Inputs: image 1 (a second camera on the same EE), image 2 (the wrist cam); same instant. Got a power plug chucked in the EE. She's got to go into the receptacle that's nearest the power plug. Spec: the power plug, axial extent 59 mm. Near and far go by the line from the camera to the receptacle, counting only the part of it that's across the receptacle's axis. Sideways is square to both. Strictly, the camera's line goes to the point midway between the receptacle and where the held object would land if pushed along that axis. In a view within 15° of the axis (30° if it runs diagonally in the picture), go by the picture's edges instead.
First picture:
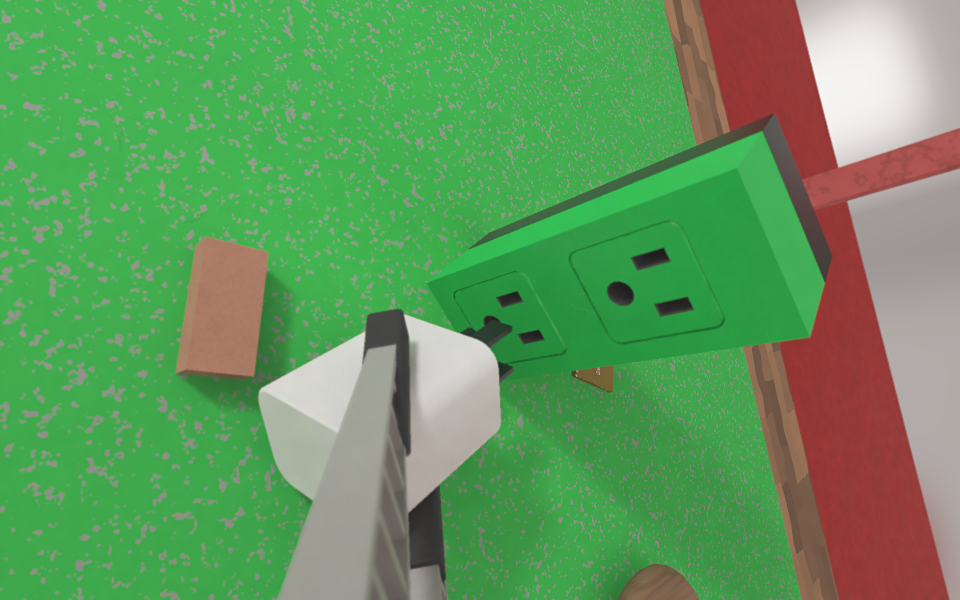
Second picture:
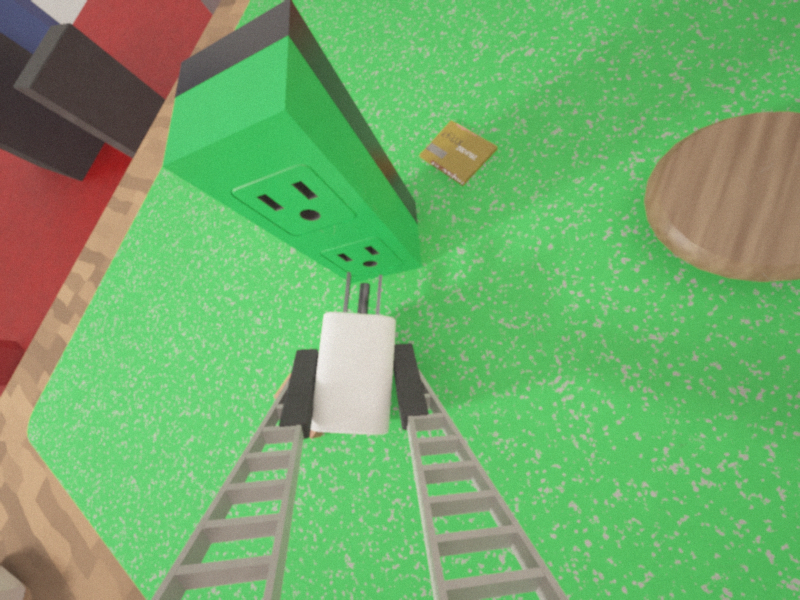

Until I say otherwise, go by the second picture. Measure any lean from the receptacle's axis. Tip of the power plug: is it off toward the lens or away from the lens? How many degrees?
Toward the lens, 3.8°
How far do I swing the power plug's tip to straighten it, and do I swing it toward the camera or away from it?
3.8°, away from the camera
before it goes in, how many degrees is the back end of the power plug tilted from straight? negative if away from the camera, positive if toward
-3.8°
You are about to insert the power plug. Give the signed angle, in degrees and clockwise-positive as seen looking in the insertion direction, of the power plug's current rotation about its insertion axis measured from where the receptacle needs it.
+27.2°
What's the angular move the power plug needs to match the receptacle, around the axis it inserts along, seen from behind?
27.2 degrees counterclockwise
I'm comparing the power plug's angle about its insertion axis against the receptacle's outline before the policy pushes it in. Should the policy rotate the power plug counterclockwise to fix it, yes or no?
Yes.
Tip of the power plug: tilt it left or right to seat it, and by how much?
Left by 7.5°
